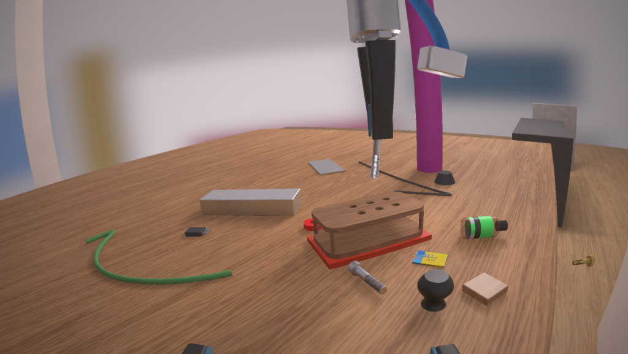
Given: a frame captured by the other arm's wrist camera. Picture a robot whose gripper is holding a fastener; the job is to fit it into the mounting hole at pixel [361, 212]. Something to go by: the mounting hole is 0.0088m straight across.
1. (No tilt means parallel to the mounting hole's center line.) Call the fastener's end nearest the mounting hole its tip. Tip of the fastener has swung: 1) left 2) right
1

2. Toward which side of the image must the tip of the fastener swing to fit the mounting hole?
Right

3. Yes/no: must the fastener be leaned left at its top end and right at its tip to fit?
yes

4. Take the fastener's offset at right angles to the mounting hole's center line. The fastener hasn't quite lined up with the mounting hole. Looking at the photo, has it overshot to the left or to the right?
It has overshot to the right.
